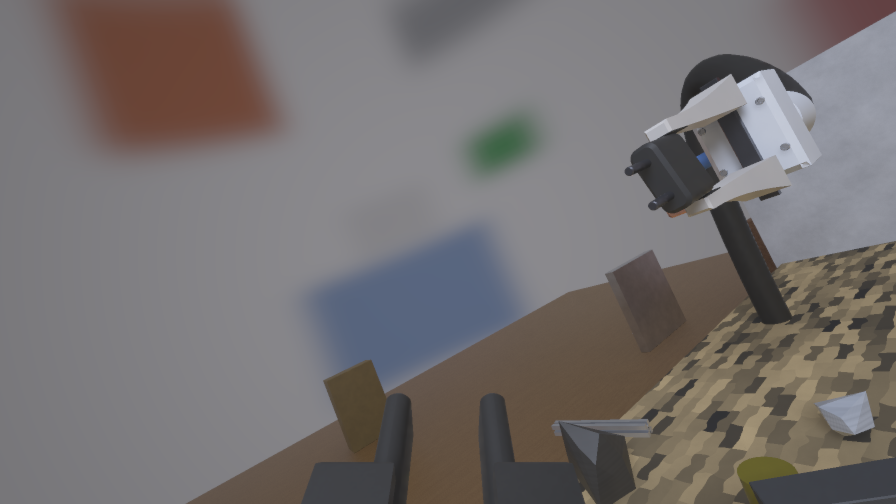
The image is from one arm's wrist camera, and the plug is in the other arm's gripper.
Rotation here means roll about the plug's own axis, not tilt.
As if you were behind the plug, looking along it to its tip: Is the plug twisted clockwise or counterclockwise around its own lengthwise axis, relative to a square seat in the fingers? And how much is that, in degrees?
7° clockwise
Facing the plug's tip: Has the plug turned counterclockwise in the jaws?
Yes
